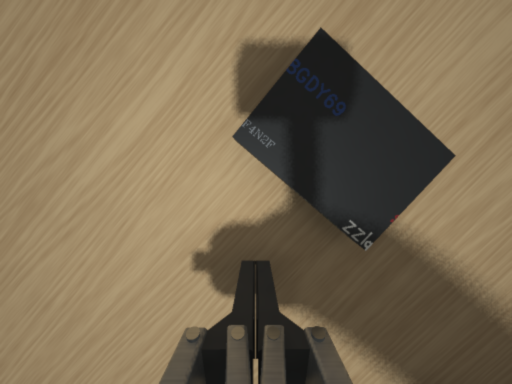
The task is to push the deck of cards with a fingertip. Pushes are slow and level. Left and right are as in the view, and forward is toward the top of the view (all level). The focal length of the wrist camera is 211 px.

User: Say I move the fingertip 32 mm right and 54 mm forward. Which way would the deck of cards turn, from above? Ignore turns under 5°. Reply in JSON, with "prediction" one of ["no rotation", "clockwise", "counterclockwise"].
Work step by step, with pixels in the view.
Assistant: The push goes from (255, 278) to (318, 177).
In the view, it goes mostly up.
The center of mass is at (337, 147).
The push's line passes through the center of mass.
Pushing up, through the center of mass, slides it with almost no turn.
Answer: {"prediction": "no rotation"}

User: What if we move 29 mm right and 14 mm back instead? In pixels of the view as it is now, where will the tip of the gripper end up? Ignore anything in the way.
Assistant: (308, 302)

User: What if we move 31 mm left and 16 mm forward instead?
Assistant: (197, 249)

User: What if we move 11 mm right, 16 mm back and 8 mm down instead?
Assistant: (275, 296)
